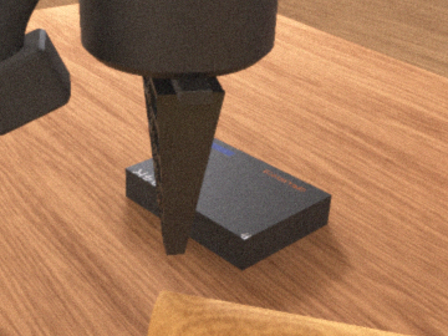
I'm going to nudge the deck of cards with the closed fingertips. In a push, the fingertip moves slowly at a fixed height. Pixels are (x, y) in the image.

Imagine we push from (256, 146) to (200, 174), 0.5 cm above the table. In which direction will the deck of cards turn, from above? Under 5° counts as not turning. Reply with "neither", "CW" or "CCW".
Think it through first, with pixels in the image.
In the image, it goes mostly left.
The center of mass is at (224, 195). Projected to the push's height, it's at (224, 202).
The push's line passes above the center of mass.
Pushing left, above the center of mass, turns it counterclockwise.
Answer: CCW
